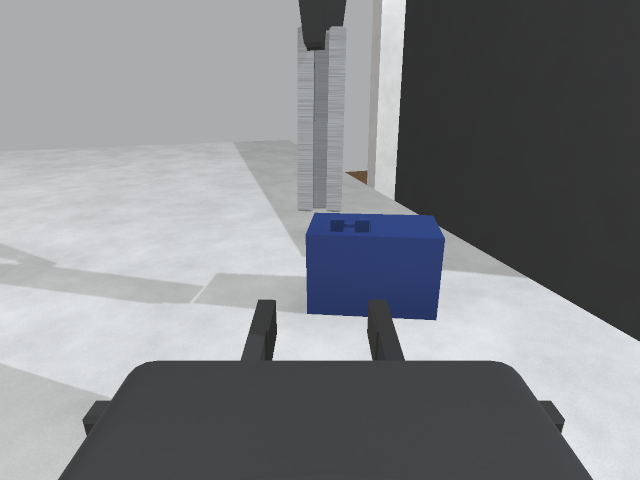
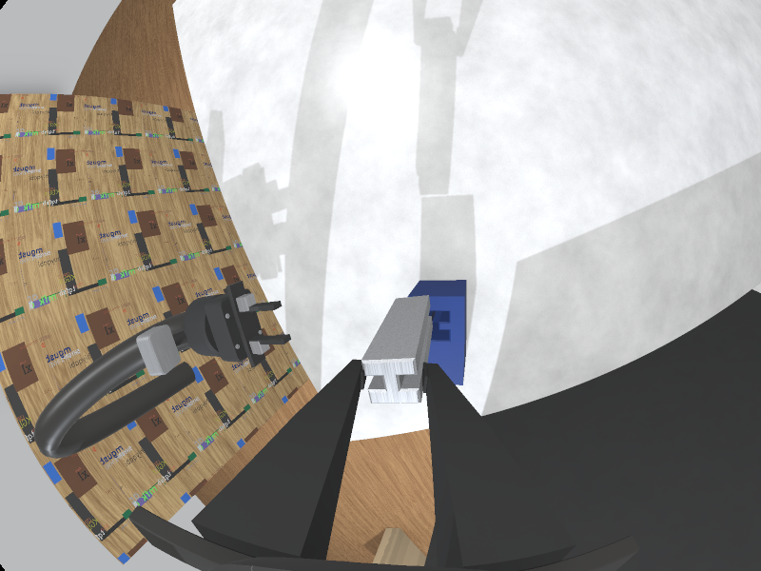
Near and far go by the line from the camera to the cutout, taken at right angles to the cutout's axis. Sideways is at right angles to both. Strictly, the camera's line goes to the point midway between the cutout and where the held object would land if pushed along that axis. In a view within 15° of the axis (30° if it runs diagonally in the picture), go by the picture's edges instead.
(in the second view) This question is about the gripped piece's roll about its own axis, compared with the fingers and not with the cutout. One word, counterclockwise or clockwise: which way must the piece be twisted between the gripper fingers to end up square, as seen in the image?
clockwise
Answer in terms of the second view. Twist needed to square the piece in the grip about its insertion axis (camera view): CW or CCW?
CW
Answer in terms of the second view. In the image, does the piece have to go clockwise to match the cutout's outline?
Yes.
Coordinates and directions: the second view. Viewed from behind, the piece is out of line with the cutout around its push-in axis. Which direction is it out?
Counterclockwise
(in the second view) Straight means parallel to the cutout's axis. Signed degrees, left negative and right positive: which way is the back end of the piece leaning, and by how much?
+5°
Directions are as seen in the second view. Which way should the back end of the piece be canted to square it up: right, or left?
It should be canted left.
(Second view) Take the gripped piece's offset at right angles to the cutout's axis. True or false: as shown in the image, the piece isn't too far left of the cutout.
False
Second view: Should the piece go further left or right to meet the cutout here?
right
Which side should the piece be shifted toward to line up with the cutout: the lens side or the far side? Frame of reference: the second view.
the far side
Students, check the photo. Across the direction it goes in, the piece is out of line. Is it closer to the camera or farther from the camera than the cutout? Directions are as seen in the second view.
Closer
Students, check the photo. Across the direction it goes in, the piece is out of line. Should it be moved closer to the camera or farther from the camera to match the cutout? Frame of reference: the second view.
Farther
